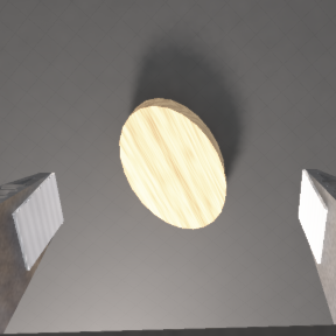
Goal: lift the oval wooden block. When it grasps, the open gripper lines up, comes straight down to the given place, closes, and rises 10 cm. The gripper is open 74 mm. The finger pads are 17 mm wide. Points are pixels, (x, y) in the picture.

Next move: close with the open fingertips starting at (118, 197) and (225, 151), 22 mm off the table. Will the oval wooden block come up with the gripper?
No
